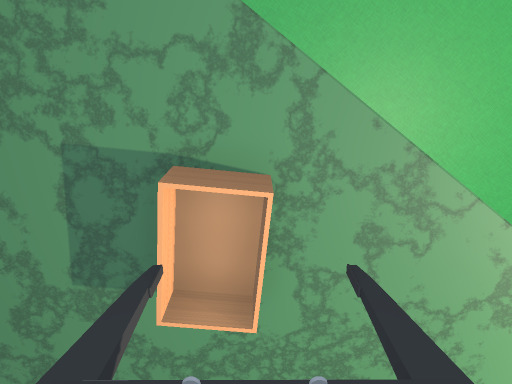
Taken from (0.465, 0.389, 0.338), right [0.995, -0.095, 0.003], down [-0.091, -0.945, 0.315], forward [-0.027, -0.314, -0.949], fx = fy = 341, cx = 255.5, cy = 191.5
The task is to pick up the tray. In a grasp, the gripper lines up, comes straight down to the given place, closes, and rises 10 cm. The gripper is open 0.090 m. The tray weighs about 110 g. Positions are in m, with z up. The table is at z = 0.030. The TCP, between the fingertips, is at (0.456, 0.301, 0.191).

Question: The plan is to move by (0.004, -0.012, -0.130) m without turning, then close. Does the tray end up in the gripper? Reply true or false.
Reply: true

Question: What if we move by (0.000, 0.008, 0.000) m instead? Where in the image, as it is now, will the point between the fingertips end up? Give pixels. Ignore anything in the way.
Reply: (253, 253)

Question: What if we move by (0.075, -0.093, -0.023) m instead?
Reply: (386, 367)

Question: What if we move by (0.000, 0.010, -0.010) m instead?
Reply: (252, 240)

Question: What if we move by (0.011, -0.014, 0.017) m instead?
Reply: (281, 312)
